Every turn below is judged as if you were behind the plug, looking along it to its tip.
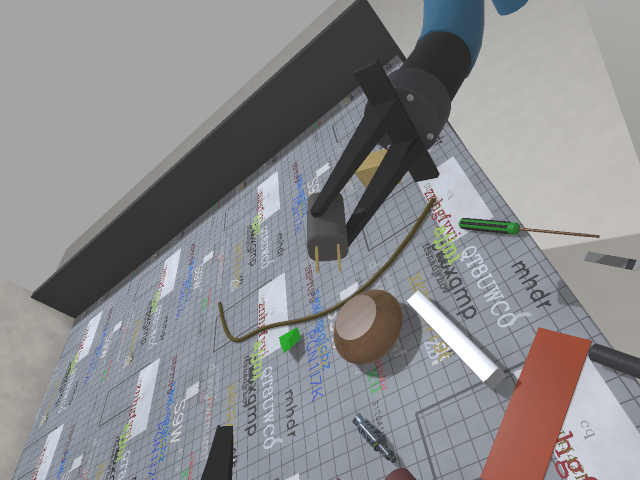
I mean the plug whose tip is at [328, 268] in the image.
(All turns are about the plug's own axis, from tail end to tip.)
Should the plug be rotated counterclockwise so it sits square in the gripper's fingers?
no
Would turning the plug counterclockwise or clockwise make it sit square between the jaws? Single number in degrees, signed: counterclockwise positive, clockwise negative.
-26
